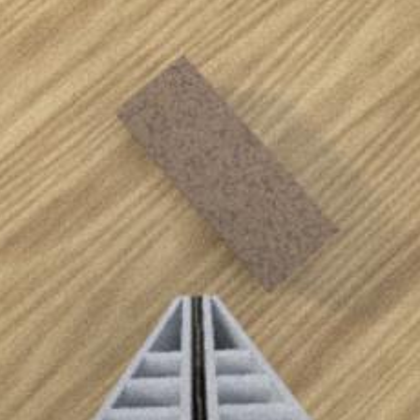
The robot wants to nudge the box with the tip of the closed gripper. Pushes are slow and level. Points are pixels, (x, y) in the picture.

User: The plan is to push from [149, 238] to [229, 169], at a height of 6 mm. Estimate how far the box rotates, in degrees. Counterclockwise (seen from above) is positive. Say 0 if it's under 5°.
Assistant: 0
